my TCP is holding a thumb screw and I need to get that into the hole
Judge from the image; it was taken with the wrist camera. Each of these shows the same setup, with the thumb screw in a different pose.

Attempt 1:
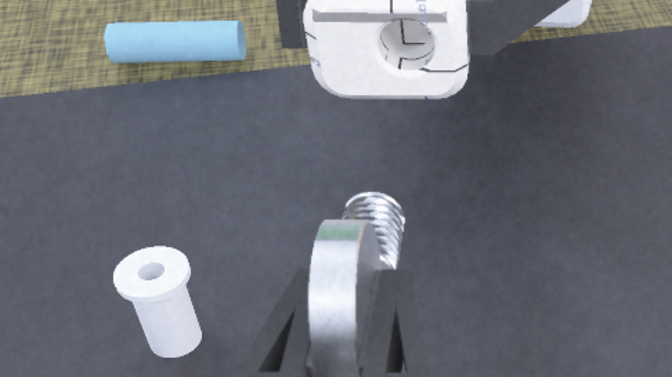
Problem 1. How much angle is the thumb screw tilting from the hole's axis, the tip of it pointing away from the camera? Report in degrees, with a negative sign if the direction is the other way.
0

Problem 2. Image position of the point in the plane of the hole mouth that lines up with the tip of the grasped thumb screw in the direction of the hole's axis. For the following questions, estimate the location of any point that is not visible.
(405, 48)

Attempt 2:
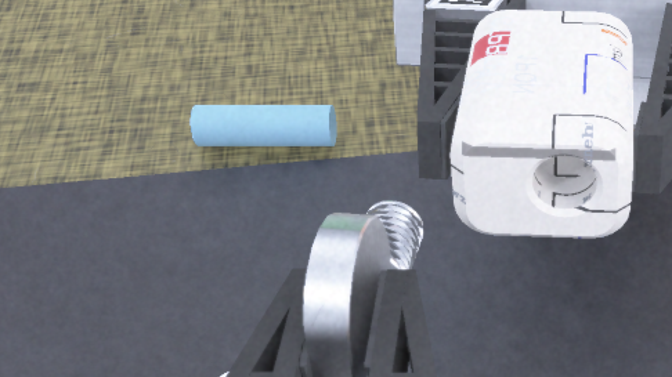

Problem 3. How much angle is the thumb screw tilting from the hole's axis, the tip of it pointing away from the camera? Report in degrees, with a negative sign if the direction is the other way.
3

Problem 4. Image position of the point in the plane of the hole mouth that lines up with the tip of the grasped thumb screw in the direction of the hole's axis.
(405, 179)

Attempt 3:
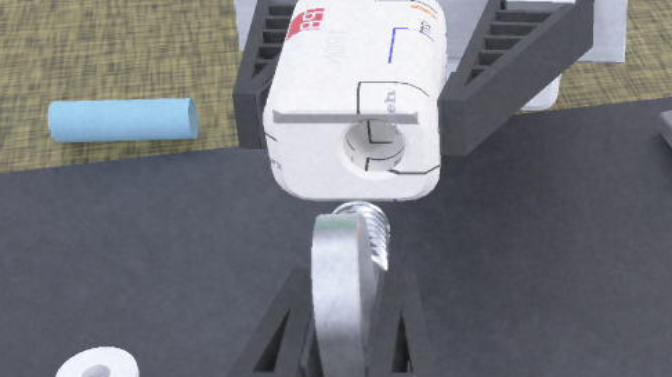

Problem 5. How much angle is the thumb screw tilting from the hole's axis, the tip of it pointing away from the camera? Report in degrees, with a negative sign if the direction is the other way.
4

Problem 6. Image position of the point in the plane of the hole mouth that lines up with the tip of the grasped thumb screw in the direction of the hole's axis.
(372, 138)

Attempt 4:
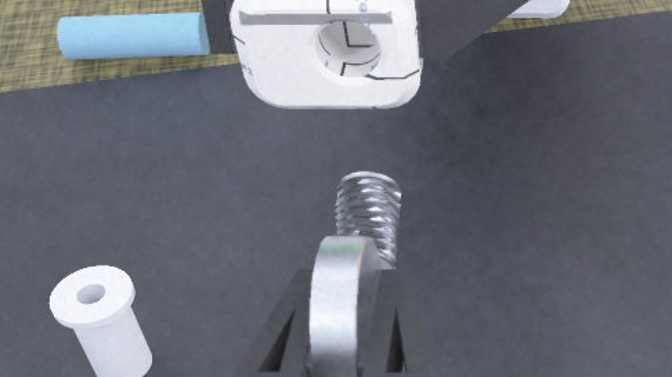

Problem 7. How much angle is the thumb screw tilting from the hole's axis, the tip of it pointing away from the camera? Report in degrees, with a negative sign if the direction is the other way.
-16

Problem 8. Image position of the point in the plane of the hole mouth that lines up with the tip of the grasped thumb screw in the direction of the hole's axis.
(389, 83)

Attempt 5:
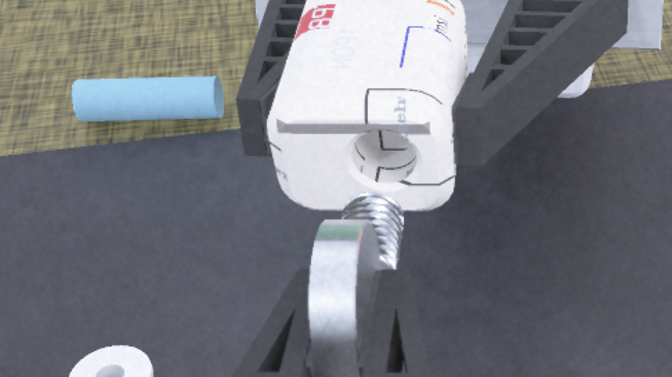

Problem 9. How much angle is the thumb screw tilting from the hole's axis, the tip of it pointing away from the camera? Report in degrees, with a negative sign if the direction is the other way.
0

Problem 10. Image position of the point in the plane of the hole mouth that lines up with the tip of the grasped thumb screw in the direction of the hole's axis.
(384, 161)

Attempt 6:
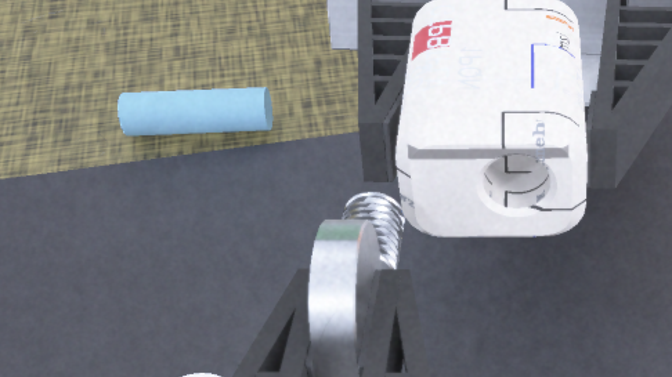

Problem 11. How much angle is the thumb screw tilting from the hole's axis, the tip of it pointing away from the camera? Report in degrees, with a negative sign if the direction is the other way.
0

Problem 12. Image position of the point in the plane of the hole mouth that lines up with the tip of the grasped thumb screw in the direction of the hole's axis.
(377, 196)

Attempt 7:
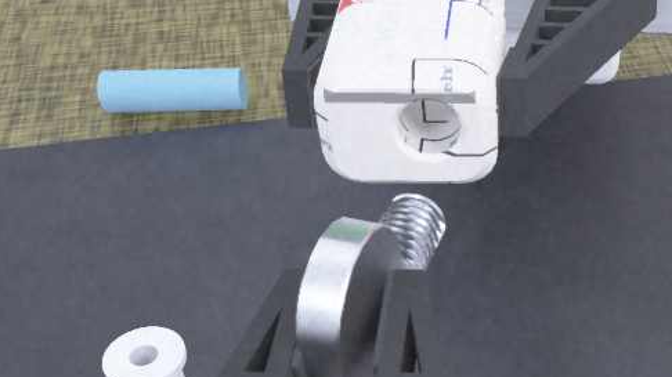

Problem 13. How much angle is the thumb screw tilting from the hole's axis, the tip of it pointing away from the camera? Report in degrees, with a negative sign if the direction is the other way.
-4

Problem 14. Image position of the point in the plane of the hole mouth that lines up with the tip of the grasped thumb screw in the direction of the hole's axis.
(429, 143)

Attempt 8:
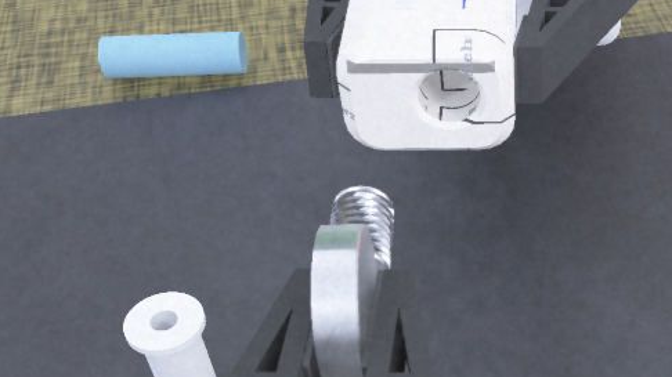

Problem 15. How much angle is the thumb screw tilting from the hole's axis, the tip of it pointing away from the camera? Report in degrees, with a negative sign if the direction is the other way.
-2

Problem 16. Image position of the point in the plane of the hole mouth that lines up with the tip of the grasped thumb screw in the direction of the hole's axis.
(379, 104)
